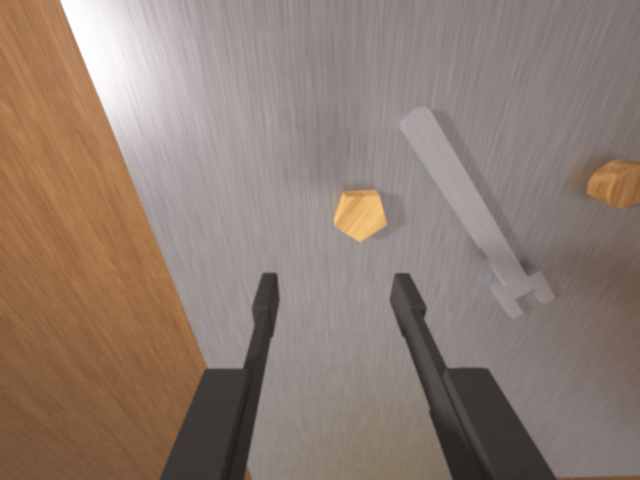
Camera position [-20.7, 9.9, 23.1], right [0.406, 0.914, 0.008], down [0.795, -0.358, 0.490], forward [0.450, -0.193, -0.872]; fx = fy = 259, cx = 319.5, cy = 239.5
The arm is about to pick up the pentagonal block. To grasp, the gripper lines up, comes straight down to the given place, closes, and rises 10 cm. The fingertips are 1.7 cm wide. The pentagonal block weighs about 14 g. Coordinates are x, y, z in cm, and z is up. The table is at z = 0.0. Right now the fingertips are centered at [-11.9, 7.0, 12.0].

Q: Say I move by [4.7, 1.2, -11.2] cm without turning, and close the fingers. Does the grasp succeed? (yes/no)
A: no

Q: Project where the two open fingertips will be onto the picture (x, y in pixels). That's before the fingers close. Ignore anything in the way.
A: [326, 244] and [388, 244]
